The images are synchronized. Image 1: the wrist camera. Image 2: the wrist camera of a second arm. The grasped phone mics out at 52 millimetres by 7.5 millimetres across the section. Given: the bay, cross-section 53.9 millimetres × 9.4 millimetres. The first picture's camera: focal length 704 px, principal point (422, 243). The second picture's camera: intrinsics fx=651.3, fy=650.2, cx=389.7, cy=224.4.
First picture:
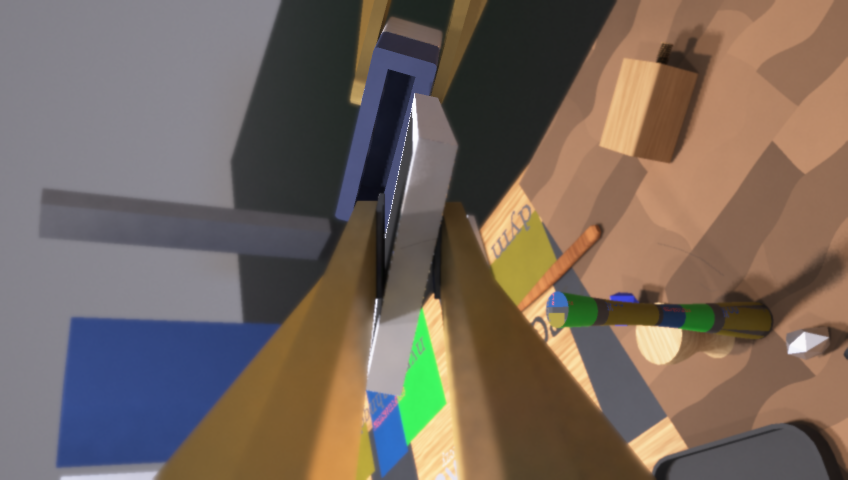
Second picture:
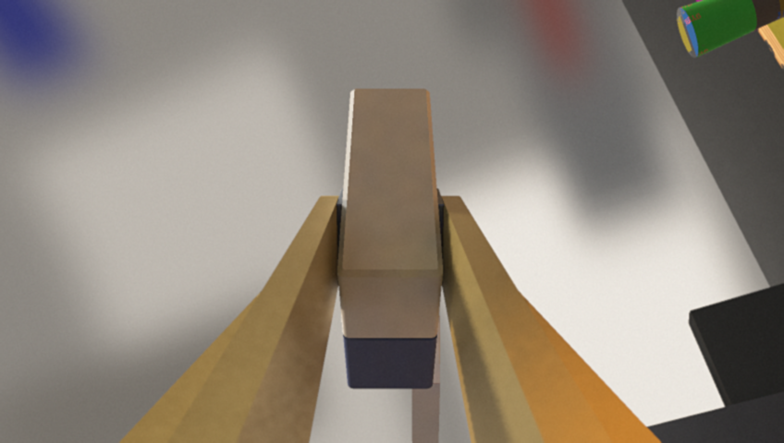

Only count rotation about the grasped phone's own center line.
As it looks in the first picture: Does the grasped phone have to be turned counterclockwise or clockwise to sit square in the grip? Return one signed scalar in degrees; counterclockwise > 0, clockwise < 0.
11.2
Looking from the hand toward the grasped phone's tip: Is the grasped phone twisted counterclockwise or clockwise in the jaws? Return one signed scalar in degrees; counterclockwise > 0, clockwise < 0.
-11.2
